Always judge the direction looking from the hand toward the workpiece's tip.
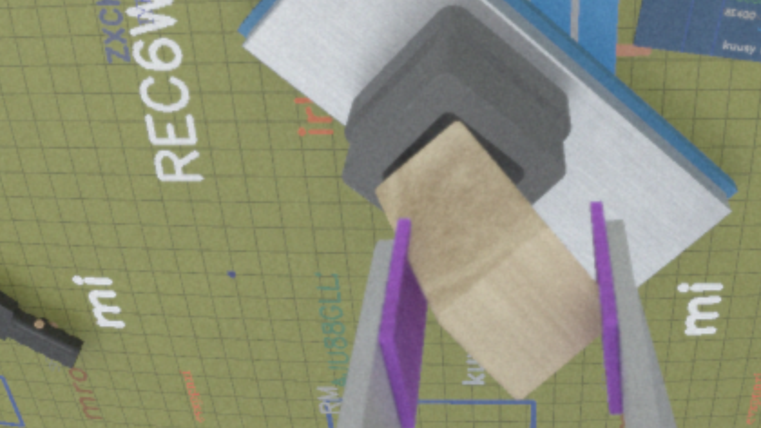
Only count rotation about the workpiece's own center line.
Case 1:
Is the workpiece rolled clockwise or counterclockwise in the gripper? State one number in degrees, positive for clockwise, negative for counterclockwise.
-30.4
